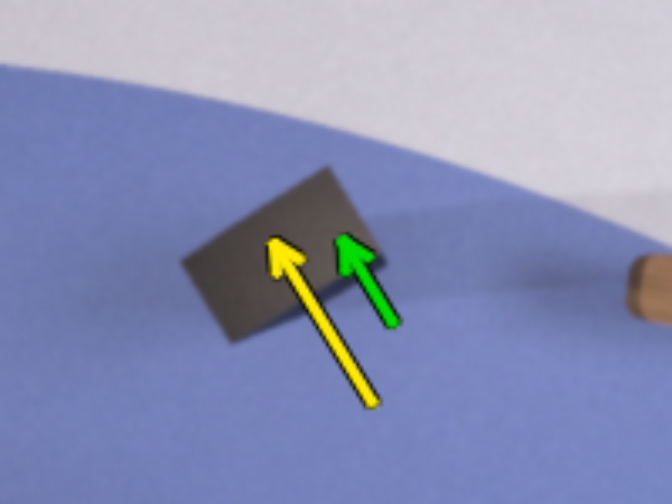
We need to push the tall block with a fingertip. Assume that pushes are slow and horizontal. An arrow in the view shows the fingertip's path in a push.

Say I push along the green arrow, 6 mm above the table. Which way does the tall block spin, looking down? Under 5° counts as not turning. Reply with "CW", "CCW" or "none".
CCW
